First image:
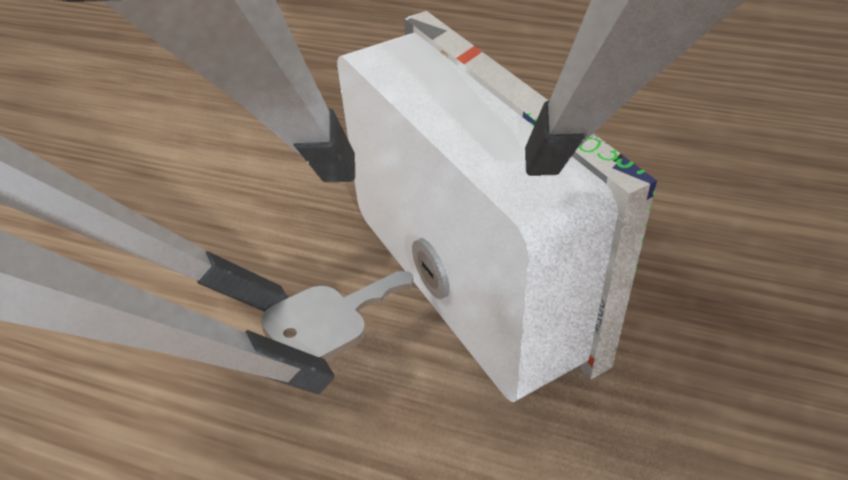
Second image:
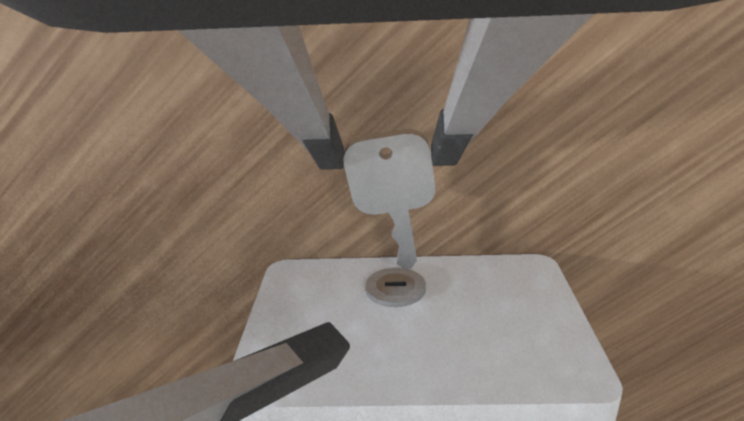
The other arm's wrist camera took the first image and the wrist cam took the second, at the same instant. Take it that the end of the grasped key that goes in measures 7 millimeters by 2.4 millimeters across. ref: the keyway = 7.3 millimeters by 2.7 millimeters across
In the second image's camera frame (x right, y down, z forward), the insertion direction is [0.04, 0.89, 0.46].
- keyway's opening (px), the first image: [427, 270]
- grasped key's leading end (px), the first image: [411, 276]
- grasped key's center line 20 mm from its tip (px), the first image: [360, 301]
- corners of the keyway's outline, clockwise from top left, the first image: [421, 260], [433, 274], [433, 280], [422, 265]
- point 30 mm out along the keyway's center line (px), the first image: [342, 308]
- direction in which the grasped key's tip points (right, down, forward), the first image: [0.78, -0.37, 0.50]
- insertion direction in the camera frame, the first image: [0.86, -0.38, 0.33]
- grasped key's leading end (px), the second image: [407, 266]
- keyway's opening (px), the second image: [395, 284]
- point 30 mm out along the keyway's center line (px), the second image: [393, 203]
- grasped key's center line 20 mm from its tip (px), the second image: [398, 218]
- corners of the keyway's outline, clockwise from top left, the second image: [384, 282], [406, 281], [406, 286], [384, 286]
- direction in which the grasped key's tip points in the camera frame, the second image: [0.18, 0.82, 0.54]
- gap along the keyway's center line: 3.8 mm
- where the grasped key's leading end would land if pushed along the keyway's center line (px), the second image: [407, 276]
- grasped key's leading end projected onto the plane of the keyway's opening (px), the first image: [421, 271]
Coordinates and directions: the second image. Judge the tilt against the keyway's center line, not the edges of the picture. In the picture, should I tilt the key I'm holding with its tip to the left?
Yes
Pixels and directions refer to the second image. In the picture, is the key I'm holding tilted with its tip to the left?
No
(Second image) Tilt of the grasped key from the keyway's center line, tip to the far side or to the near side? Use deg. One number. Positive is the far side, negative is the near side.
7
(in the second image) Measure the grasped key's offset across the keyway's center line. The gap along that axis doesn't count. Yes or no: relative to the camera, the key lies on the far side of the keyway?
Yes
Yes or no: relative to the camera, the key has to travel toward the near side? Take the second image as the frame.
Yes
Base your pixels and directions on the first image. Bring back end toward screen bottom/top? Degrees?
Toward screen top, 2°
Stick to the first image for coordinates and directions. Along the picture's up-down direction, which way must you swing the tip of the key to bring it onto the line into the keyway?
Downward
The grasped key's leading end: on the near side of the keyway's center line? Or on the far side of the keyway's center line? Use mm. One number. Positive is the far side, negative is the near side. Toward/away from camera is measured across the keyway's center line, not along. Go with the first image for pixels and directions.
6.3
